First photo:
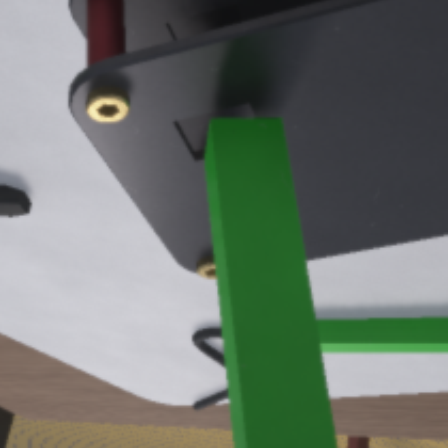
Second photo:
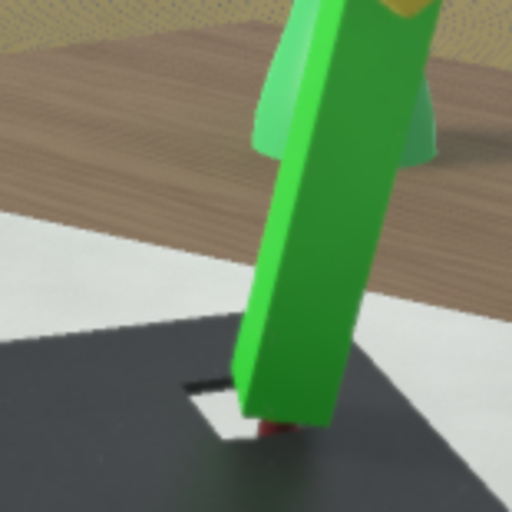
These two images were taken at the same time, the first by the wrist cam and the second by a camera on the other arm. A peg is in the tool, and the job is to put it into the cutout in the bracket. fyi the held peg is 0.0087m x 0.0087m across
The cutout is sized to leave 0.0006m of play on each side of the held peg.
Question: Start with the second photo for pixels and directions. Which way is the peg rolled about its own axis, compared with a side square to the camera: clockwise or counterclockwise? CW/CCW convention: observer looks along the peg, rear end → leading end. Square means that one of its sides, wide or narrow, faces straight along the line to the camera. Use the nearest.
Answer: Counterclockwise

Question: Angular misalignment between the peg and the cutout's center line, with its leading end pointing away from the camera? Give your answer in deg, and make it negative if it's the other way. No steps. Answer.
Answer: 0

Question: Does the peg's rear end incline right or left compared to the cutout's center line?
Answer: Right

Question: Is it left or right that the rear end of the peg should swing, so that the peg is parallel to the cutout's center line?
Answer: Left

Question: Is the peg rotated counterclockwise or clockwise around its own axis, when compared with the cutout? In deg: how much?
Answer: 21° clockwise

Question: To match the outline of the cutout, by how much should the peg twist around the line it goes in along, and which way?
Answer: Anticlockwise, 21°.

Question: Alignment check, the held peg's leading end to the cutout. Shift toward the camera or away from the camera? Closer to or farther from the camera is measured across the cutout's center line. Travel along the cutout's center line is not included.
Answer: Away

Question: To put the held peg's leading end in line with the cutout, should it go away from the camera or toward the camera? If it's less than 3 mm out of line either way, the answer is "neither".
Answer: neither

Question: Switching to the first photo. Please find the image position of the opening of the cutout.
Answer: (221,133)

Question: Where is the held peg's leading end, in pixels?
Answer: (241,138)

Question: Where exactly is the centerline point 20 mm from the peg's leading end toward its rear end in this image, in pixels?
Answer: (261,281)

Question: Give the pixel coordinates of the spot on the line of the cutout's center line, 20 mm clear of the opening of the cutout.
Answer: (236,274)

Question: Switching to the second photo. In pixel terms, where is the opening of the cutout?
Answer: (246,405)

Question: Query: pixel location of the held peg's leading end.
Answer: (279,398)

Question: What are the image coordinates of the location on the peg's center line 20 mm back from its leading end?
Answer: (324,219)

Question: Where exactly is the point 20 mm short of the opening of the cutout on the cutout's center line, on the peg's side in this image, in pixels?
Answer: (282,228)

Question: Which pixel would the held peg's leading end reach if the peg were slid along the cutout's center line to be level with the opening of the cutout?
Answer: (274,420)

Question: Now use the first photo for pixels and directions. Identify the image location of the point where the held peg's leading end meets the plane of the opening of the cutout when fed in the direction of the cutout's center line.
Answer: (239,121)
